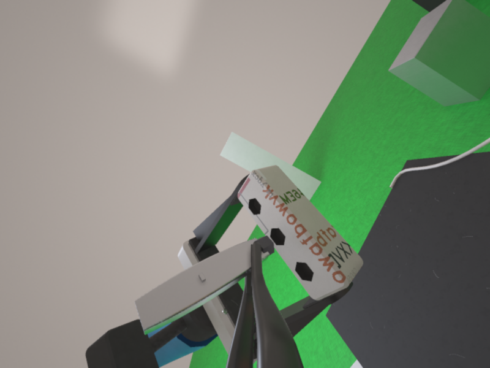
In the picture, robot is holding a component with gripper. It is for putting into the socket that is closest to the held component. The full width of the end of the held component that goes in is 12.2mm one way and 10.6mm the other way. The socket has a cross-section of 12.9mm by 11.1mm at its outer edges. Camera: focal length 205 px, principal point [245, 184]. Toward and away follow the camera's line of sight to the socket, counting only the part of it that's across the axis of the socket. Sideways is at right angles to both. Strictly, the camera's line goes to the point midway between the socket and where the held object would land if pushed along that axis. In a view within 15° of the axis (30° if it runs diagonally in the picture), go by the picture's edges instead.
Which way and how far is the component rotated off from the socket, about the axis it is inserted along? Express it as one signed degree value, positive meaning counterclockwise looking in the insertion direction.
+13°

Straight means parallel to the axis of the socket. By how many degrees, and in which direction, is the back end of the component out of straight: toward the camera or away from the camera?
6°, away from the camera

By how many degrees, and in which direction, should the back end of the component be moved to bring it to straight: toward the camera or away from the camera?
6°, toward the camera

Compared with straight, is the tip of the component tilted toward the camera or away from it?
The tip is tilted 6° toward the camera.

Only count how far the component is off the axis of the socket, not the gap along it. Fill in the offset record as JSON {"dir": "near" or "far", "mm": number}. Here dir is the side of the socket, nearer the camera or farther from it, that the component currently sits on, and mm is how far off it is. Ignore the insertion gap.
{"dir": "far", "mm": 1.7}
